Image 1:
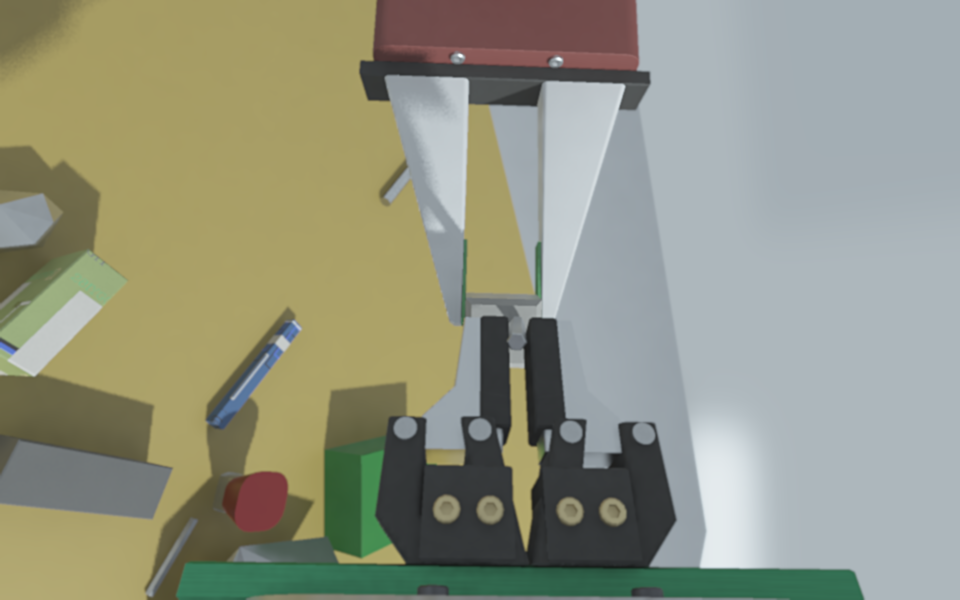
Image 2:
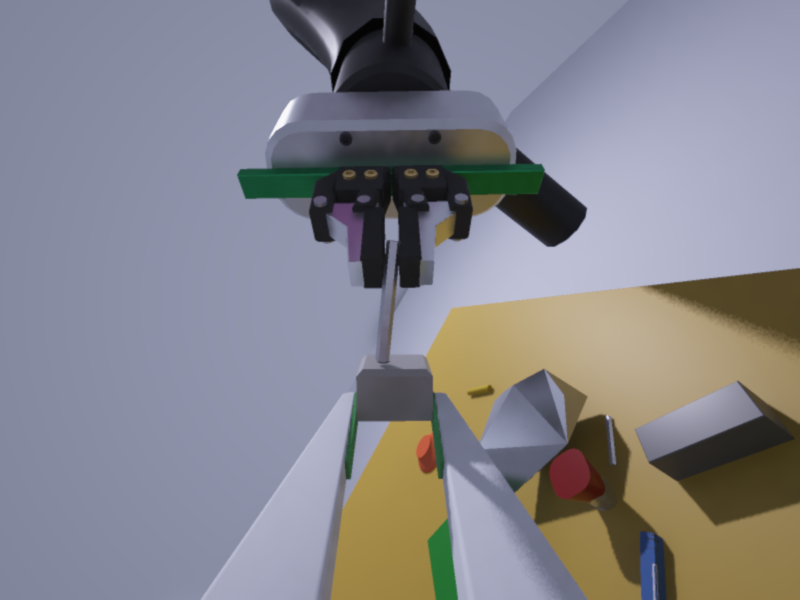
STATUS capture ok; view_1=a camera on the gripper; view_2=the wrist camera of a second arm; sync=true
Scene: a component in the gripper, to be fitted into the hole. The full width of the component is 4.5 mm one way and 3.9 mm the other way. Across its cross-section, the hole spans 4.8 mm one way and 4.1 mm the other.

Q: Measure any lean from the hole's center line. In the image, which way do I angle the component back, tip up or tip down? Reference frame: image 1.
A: Tip up
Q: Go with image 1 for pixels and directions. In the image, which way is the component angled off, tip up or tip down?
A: Tip down
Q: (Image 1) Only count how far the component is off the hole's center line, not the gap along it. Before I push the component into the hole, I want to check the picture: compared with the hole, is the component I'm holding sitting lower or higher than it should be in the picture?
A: higher
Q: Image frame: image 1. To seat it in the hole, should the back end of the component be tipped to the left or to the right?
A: right
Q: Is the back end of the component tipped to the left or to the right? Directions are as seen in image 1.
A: left
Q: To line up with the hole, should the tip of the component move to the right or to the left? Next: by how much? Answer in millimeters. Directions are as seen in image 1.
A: left, 1 mm
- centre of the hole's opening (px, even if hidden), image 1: (515, 333)
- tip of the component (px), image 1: (517, 322)
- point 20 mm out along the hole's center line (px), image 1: (521, 347)
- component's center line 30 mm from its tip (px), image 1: (516, 336)
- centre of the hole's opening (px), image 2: (383, 361)
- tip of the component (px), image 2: (382, 360)
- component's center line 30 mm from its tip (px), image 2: (391, 268)
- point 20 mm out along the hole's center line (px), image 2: (383, 301)
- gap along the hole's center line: 1 mm
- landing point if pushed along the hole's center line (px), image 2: (382, 364)
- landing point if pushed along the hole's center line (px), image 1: (517, 322)
